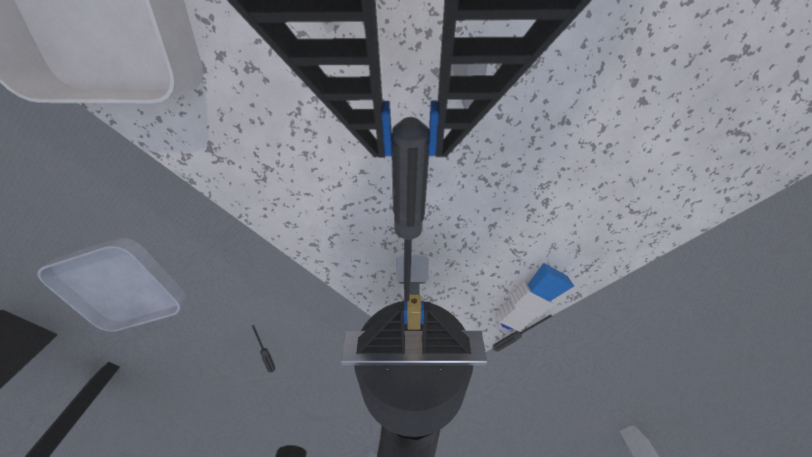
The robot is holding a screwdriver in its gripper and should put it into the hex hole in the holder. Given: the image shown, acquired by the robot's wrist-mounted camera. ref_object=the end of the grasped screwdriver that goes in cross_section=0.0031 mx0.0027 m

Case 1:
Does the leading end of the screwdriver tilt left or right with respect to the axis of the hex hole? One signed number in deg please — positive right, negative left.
-1
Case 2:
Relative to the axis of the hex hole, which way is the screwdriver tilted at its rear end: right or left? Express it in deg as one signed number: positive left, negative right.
-1
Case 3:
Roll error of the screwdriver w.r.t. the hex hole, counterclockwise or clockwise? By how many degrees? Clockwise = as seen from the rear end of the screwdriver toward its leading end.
Can't tell exactly from this view: probably between 13° clockwise and 33° counterclockwise. A closer look or another angle would help.
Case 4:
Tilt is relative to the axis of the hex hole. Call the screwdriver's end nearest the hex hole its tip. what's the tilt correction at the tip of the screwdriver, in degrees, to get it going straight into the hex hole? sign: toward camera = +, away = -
+2°
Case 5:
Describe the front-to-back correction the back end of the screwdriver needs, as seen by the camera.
Leaning away from the camera
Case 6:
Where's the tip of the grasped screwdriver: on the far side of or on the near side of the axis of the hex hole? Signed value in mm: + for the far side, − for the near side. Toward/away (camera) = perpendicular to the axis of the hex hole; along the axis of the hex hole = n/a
-6.5
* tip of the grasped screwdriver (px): x=406, y=299
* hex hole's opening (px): x=414, y=300
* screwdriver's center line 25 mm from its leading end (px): x=407, y=269
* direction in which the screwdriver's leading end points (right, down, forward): [-0.01, 0.67, 0.74]
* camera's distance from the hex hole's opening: 17.8 cm
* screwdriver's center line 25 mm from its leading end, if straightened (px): x=406, y=267
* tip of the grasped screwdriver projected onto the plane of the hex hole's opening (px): x=406, y=311
